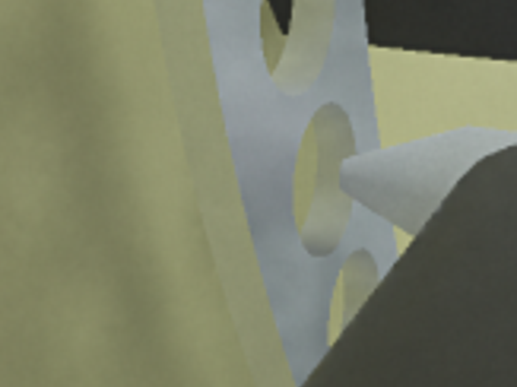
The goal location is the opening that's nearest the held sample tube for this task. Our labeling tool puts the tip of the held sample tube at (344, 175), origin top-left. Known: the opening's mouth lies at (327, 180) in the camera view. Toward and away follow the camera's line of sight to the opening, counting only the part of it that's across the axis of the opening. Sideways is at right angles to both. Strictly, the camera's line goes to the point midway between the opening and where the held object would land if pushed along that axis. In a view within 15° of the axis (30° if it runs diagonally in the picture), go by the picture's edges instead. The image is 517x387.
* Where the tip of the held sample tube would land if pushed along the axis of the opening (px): (328, 172)
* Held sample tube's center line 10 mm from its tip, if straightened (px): (405, 184)
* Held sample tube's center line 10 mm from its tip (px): (407, 185)

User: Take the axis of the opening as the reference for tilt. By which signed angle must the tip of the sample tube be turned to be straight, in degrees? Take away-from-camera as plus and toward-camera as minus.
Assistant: +4°

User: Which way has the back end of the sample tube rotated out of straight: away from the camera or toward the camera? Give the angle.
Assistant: Away from the camera, 4°
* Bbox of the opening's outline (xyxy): [292, 102, 356, 258]
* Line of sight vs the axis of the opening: 67 degrees
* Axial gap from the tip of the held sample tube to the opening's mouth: 0.003 m
